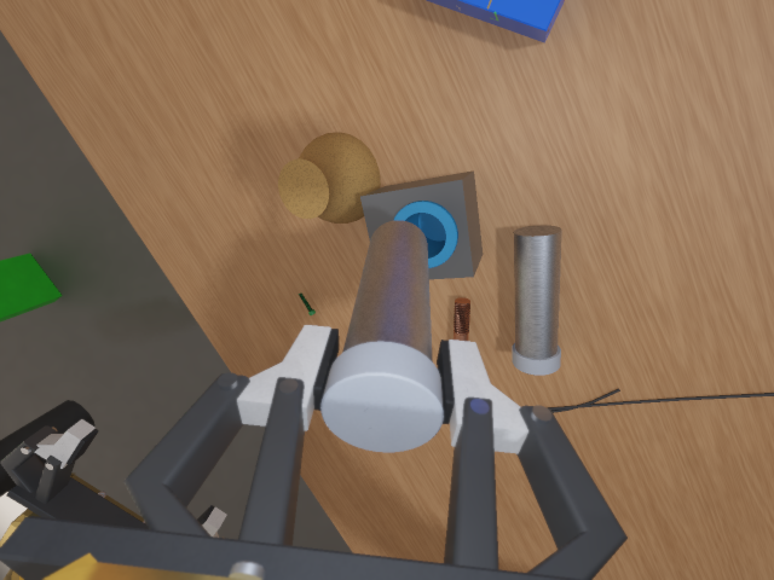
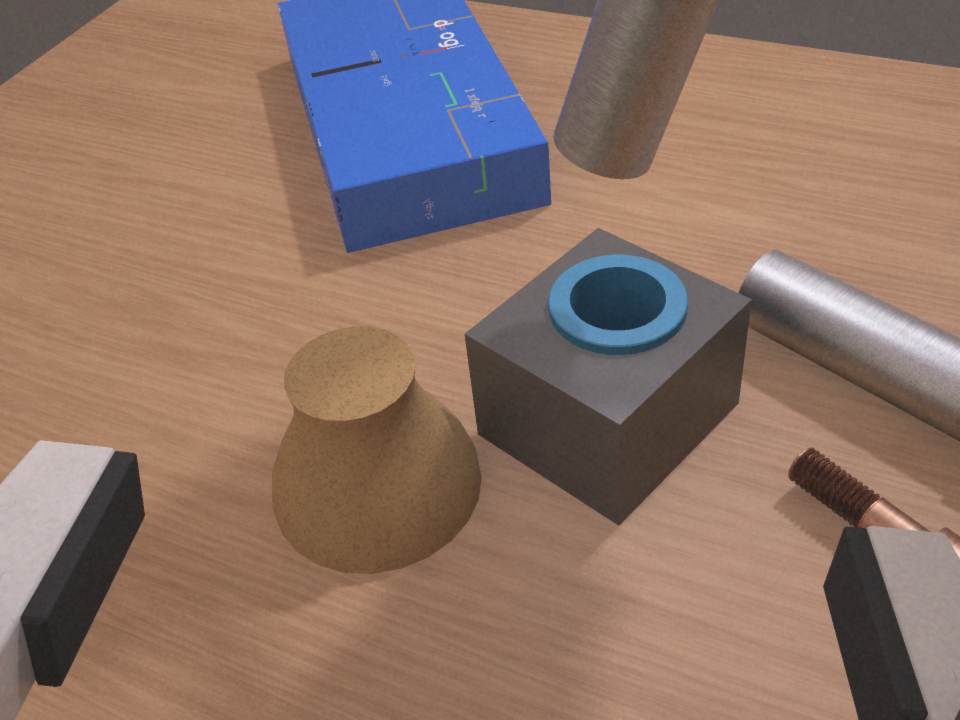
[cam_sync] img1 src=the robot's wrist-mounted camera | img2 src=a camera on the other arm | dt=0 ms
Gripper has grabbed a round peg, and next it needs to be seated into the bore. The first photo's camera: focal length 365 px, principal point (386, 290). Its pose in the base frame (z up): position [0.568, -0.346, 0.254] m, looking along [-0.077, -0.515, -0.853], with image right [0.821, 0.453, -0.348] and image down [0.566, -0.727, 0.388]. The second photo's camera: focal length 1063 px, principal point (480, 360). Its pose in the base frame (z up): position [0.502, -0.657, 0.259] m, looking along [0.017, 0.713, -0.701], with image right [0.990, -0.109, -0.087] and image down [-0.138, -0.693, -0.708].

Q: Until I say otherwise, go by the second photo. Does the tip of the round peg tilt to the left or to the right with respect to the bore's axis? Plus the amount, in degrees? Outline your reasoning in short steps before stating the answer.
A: Tip at (602, 148)
30 mm back along its center line: (639, 47)
If it were straight, that would be at (601, 46)
The difference has a component of 38.2 px to the right
At about 4.05 px/mm, that's 38.2 / 4.05 = 9.4 mm
Its back end leans asin(9.4 / 30) = 18° that way, so its tip points to the left
So: Left, 18 degrees
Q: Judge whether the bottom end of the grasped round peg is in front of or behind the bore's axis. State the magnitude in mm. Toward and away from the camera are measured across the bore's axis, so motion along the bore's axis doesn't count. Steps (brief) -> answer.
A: The second photo: tip at (602, 148), bore at (617, 297)
The first photo: tip at (398, 247), bore at (422, 236)
Let g be the gap along the axis, d the offset away from the second photo's camera, and s the offset to the right in the second photo
s ≈ -4.2 mm
In the second photo it looks 39.9 mm out along the axis: 0.75 g + 0.66 d + 0.01 s = 39.9
In the first photo it looks 11.7 mm out along the axis: 0.37 g - 0.93 d - 0.02 s = 11.7
Solving: g = 47.6 mm, d = 6.4 mm
So: Behind, 6.4 mm
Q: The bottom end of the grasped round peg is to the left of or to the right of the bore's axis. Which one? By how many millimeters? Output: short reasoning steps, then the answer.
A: Tip at (602, 148), bore at (617, 297)
Gap along the axis ≈ 47.8 mm
Pushed straight in, it lands at (603, 283)
Its miss has a component of 14.3 px to the left
Scale that way ≈ 3.39 px/mm
Offset = 14.3 / 3.39 = 4.2 mm
So: Left, 4.2 mm
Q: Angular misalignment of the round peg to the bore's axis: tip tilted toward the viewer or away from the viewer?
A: Toward
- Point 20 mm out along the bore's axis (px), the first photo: (413, 245)
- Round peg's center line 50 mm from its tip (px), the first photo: (392, 310)
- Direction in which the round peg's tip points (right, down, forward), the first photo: [0.07, -0.56, 0.83]
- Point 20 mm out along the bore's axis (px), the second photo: (618, 244)
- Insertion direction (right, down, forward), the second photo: [0.09, 0.71, 0.70]
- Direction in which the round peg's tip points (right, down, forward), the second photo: [-0.23, 0.71, 0.67]
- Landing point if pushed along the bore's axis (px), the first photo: (424, 223)
